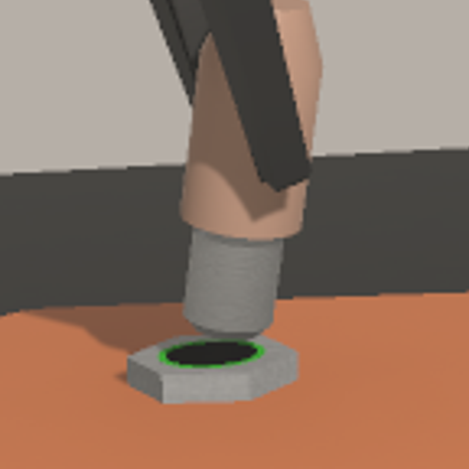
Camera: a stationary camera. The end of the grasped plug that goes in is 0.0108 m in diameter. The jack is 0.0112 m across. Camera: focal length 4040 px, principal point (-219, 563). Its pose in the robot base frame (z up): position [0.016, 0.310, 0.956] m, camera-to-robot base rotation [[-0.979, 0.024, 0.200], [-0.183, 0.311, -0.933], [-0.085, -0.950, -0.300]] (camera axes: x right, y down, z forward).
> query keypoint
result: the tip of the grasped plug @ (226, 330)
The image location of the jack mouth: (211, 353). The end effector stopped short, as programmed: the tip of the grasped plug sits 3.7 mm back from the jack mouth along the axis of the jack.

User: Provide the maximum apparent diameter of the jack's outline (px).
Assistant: 92

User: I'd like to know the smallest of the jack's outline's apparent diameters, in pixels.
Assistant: 24

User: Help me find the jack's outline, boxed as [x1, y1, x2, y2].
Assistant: [165, 341, 257, 366]

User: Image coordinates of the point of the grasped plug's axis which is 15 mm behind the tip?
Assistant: (241, 211)

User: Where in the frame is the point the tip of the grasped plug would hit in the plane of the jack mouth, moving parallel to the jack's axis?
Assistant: (227, 360)

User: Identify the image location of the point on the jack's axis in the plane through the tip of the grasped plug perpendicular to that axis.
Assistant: (209, 324)

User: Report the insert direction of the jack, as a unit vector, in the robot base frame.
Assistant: [0.00, 0.00, -1.00]

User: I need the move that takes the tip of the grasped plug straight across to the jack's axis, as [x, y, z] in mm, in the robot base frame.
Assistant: [2.2, -3.1, 0.0]

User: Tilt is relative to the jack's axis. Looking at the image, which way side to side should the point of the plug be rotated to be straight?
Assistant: Right

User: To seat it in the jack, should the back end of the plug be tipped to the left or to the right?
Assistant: left

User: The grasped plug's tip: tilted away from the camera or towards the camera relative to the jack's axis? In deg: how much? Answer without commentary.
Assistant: 4° away

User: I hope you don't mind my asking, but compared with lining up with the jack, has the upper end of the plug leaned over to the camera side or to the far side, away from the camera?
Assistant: Camera side

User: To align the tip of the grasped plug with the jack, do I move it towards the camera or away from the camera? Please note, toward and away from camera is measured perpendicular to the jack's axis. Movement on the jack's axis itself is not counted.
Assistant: away

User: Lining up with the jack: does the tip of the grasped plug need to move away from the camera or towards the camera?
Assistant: away

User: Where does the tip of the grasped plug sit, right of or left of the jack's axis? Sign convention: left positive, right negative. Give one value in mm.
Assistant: -1.9

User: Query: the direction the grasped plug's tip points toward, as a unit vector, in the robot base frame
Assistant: [0.18, -0.06, -0.98]

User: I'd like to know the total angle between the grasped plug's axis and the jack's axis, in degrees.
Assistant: 11
